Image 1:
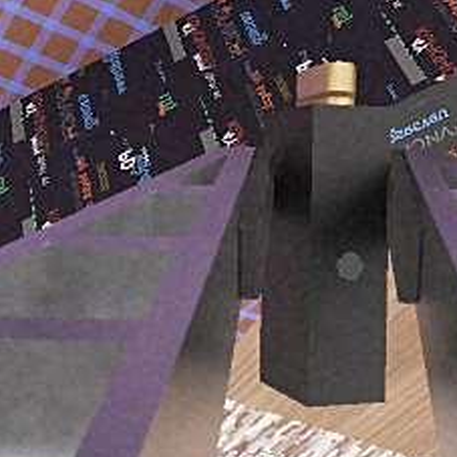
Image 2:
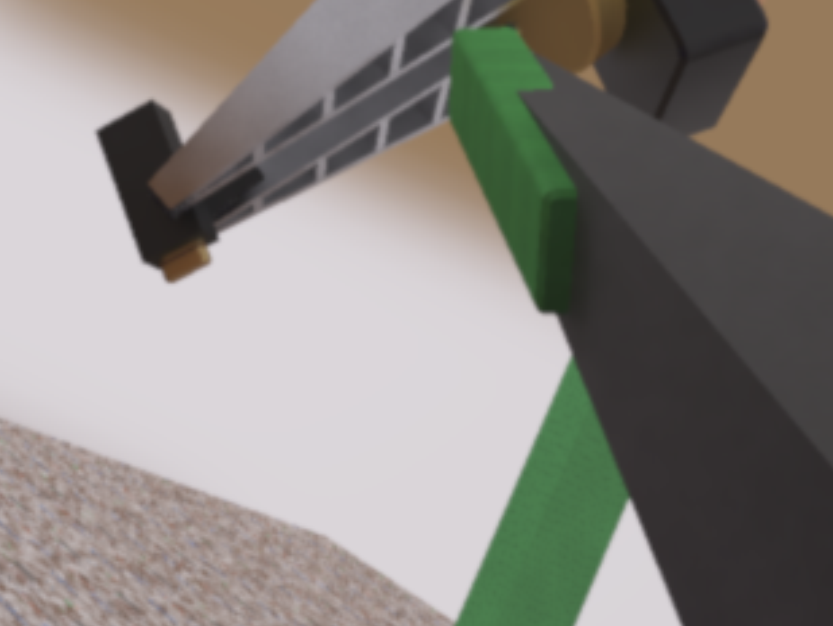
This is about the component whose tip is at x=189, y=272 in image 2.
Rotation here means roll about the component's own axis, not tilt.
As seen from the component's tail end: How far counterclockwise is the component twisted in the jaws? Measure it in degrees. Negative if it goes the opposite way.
-24

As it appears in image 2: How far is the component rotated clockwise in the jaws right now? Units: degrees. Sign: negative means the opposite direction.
-24

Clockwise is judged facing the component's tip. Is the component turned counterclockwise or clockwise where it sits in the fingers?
counterclockwise
